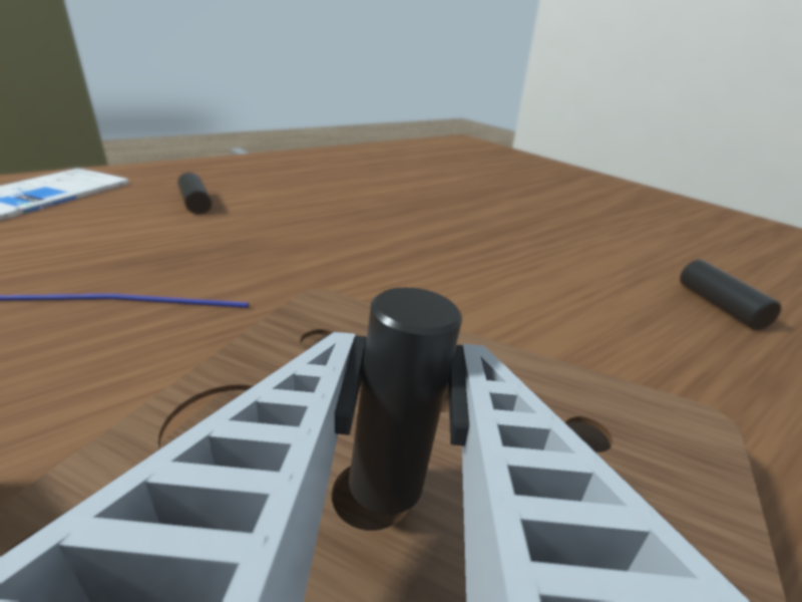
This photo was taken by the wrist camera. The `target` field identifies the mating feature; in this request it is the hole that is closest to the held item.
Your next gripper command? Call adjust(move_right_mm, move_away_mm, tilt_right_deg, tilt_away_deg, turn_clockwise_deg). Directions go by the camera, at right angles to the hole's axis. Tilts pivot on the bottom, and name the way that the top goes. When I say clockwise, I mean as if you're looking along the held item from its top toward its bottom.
adjust(-2.8, 1.5, -4, -3, 0)
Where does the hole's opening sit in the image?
(371, 492)
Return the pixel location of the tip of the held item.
(385, 484)
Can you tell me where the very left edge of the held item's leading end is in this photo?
(352, 480)
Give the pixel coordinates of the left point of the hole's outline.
(331, 490)
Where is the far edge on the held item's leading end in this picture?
(386, 458)
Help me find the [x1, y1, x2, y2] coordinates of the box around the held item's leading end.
[352, 458, 418, 513]
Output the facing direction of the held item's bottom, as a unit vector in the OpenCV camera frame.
[-0.14, 0.88, 0.45]
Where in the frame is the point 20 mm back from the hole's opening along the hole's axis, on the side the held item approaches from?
(374, 427)
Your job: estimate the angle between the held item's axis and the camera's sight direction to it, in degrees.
41°
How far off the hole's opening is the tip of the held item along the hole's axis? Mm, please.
5 mm
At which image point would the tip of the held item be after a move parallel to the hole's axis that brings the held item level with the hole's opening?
(384, 499)
